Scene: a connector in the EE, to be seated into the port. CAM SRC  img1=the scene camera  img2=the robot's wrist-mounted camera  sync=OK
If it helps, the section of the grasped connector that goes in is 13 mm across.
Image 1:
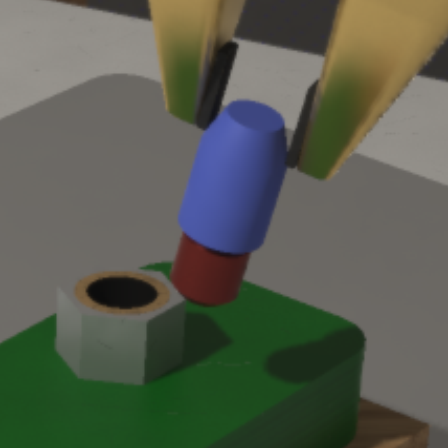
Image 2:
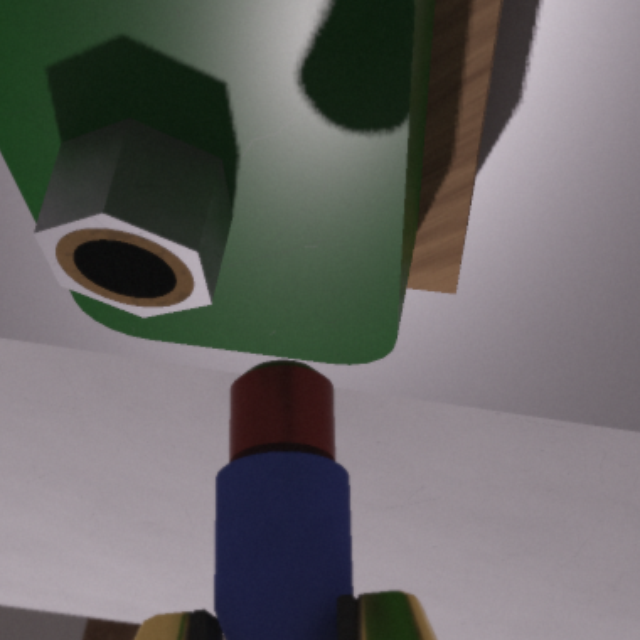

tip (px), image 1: (201, 292)
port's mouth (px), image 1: (122, 292)
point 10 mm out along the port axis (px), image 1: (124, 244)
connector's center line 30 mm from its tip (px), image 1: (244, 151)
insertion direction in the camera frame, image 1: [-0.05, 0.84, 0.53]
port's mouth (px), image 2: (124, 269)
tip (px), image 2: (281, 377)
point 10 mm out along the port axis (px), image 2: (105, 339)
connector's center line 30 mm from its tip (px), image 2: (283, 607)
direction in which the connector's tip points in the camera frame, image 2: [0.02, -0.93, 0.36]
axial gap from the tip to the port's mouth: 9.4 mm
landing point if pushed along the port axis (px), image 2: (295, 312)
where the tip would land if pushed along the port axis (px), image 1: (198, 339)

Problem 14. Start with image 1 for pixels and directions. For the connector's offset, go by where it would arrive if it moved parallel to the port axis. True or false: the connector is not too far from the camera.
True

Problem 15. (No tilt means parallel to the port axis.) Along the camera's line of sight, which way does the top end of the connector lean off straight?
Toward the camera
